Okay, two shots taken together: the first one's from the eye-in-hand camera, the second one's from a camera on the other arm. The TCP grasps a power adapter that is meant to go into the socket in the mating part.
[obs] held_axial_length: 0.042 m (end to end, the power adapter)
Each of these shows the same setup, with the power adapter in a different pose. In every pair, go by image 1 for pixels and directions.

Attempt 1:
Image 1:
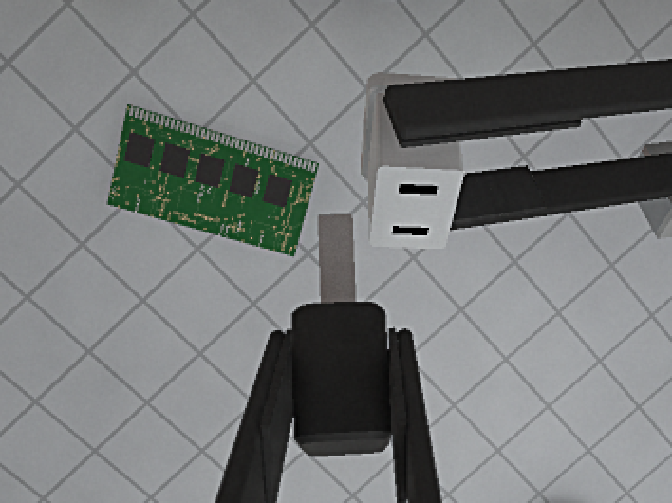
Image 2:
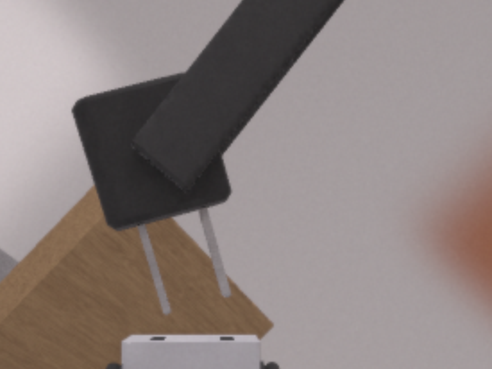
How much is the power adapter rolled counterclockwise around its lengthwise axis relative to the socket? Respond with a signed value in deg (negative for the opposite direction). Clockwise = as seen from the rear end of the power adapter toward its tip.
4

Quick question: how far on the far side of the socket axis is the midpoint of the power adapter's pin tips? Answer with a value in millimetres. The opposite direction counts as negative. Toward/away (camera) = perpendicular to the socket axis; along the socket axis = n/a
-2

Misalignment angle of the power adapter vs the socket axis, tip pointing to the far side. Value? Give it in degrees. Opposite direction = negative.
-16

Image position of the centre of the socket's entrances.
[414, 210]

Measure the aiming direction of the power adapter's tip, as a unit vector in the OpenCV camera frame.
[-0.07, -0.97, 0.24]

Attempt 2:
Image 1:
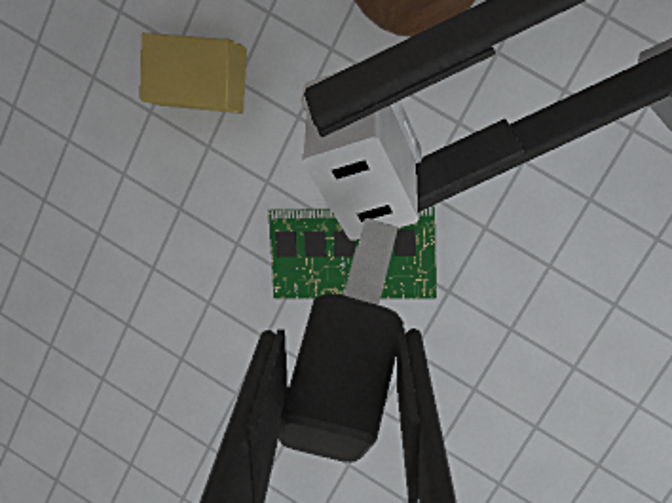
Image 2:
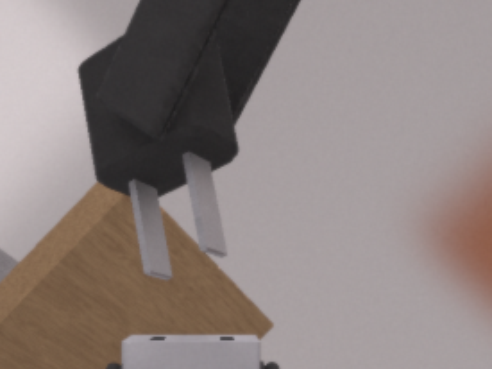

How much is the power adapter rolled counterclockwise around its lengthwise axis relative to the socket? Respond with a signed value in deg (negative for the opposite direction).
-34

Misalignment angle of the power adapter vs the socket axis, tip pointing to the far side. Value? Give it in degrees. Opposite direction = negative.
-17

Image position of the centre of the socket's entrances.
[363, 192]

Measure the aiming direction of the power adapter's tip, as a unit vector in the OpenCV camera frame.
[0.19, -0.91, 0.35]
